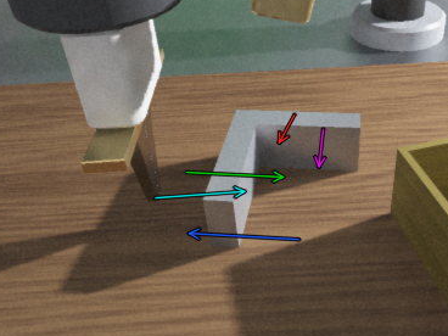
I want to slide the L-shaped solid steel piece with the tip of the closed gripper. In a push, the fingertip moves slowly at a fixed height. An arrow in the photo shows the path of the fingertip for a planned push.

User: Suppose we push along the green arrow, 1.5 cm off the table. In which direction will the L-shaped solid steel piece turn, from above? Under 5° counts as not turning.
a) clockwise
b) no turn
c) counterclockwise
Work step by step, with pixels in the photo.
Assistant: The push goes from [185, 172] to [283, 177].
In the photo, it goes mostly right.
The center of mass is at [269, 158].
The push's line passes below the center of mass.
Pushing right, below the center of mass, turns it counterclockwise.
Answer: c
